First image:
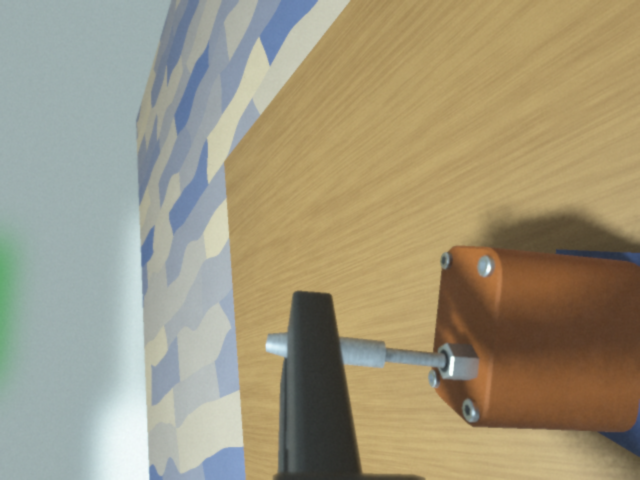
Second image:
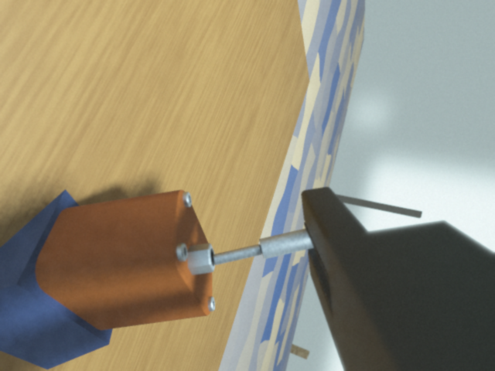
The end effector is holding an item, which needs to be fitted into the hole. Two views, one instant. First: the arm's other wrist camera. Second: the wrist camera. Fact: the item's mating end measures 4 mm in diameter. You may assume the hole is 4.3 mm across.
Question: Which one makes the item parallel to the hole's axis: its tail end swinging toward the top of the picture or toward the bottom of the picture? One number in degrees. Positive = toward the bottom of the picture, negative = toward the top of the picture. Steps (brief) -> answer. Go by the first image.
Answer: Tip at x=444, y=360
50 mm back along its center line: x=270, y=342
If it were straight, that would be at x=269, y=350
The difference has a component of 7.9 px toward the top of the picture
At about 3.76 px/mm, that's 7.9 / 3.76 = 2.1 mm
Its tail end leans asin(2.1 / 50) = 2° that way, so its tip points toward the bottom of the picture
Answer: 2
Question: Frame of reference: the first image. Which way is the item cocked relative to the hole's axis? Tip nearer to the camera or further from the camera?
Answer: nearer
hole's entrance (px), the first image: x=443, y=360
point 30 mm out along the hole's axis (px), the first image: x=342, y=354
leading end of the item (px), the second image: x=213, y=260
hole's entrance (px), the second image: x=212, y=257
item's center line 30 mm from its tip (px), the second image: x=293, y=241
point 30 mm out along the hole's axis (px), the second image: x=293, y=245
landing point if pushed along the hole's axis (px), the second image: x=212, y=260
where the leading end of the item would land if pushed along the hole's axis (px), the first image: x=445, y=360
